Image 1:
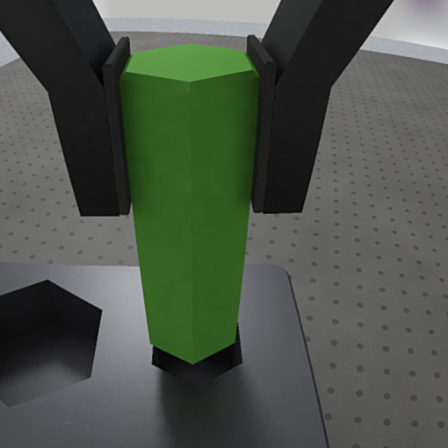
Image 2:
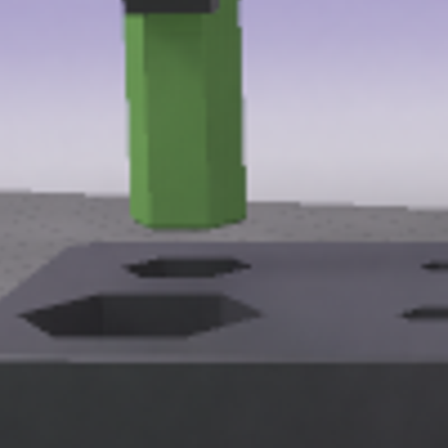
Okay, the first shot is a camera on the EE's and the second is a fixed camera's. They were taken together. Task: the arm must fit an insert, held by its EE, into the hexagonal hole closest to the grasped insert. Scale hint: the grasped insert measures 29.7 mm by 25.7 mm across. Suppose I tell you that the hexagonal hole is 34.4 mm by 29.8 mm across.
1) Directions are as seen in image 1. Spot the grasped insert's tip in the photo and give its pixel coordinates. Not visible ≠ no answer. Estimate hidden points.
x=192, y=326
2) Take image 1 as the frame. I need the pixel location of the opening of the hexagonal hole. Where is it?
x=196, y=343
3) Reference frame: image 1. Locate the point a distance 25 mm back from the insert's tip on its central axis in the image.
x=191, y=273
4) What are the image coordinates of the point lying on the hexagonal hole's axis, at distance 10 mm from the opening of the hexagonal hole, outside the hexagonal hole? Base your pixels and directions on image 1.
x=196, y=326
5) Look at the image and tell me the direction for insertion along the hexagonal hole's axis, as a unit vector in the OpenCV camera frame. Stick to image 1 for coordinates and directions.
[0.02, 0.85, 0.52]
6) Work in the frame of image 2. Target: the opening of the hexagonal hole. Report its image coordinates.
x=186, y=267
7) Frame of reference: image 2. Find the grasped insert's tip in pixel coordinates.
x=189, y=222
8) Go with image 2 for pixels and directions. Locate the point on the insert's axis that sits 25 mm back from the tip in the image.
x=185, y=124
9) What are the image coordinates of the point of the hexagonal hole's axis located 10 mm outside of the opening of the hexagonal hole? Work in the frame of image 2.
x=185, y=228
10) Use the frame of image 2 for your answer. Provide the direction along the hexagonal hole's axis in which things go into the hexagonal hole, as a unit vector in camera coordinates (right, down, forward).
[0.03, 0.99, 0.13]
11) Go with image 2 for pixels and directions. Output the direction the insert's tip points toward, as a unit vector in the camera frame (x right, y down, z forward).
[0.03, 0.99, 0.13]
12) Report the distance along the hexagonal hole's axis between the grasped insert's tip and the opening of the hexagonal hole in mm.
11.7 mm
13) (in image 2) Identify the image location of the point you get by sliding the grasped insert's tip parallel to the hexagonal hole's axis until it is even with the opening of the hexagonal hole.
x=190, y=268
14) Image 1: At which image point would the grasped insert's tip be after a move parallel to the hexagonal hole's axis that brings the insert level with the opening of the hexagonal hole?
x=192, y=346
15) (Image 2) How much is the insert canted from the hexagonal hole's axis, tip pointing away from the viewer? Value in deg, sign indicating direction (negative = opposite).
0
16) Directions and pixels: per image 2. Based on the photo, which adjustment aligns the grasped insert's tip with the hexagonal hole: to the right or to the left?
left
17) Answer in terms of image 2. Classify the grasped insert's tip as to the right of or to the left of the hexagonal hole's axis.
right
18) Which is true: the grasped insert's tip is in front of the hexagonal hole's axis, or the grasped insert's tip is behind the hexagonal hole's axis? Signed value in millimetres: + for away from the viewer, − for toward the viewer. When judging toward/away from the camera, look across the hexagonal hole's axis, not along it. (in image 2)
-1.7
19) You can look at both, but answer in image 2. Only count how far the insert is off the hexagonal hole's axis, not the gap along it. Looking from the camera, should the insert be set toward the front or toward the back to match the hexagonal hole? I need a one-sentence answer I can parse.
It should be set toward the back.
